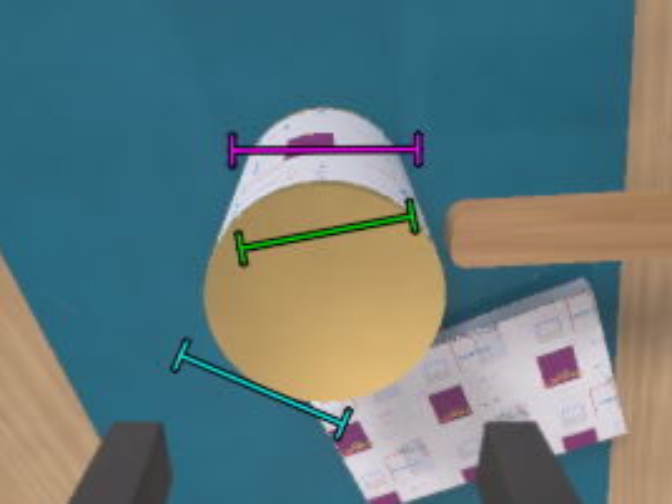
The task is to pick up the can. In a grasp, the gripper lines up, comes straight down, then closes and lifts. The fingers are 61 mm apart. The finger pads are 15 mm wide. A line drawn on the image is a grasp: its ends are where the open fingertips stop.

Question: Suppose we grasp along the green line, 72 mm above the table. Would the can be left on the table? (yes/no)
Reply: yes
